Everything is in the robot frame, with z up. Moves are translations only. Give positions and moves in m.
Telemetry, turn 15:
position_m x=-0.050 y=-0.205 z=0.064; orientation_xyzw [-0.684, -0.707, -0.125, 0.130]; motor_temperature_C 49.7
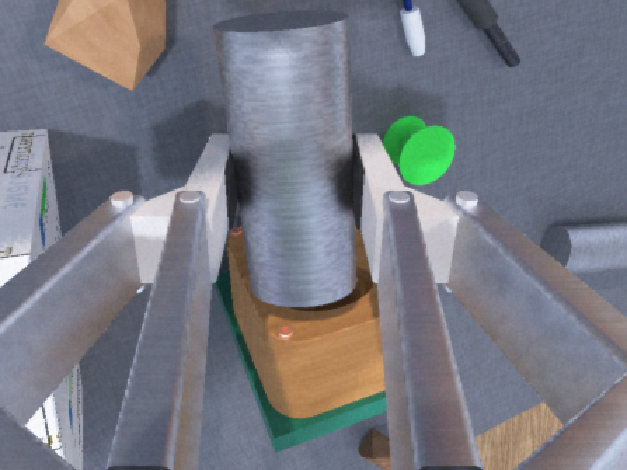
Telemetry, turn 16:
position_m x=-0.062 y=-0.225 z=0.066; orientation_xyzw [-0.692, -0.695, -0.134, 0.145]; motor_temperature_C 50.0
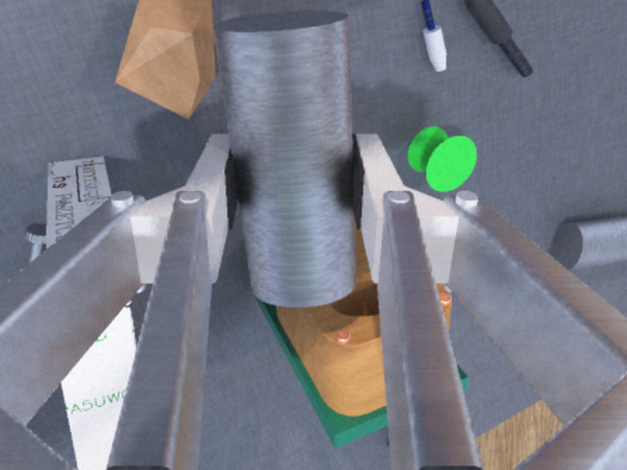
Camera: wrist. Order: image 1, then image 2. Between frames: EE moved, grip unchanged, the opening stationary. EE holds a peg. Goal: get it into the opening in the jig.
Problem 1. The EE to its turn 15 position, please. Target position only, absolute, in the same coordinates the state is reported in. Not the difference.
x=-0.050 y=-0.205 z=0.064
